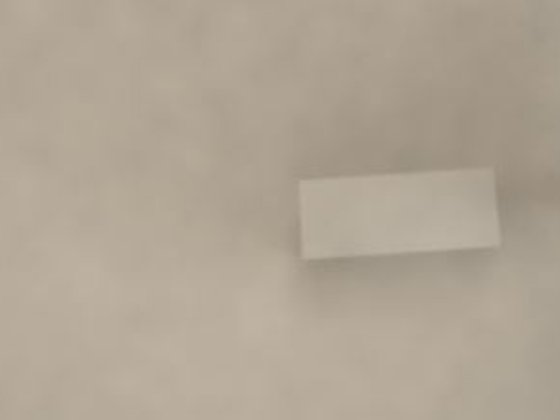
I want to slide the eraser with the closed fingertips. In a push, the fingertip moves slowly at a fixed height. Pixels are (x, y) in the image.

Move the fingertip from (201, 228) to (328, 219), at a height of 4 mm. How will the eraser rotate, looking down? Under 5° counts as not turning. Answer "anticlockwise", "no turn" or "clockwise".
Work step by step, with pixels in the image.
In the image, it goes mostly right.
The center of mass is at (397, 214).
The push's line passes through the center of mass.
Pushing right, through the center of mass, slides it with almost no turn.
Answer: no turn
